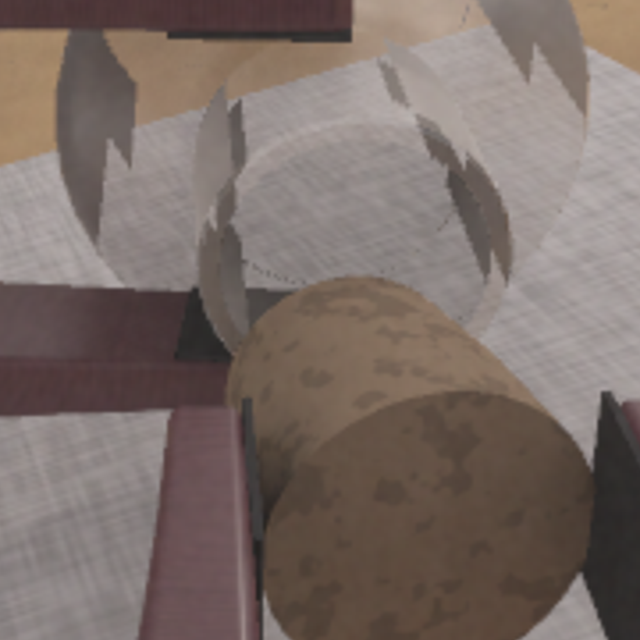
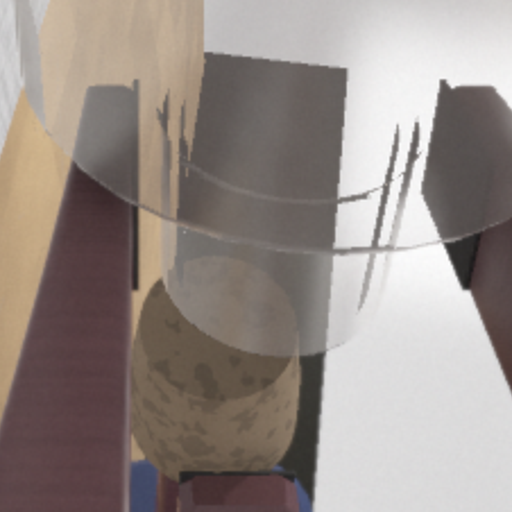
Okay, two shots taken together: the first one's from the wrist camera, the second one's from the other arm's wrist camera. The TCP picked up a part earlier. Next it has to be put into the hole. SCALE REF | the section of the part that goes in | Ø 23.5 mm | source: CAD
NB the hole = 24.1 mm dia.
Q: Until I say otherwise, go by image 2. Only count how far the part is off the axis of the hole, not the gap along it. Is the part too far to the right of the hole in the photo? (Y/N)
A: N

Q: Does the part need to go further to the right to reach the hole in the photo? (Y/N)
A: Y

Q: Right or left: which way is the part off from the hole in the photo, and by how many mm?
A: Left, 6.0 mm

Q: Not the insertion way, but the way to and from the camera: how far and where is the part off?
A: 2.8 mm too close to the camera

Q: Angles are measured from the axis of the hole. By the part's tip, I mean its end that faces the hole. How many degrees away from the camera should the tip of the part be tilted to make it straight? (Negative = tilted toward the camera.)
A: 10°

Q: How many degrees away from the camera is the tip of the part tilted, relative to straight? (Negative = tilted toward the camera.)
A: -10°
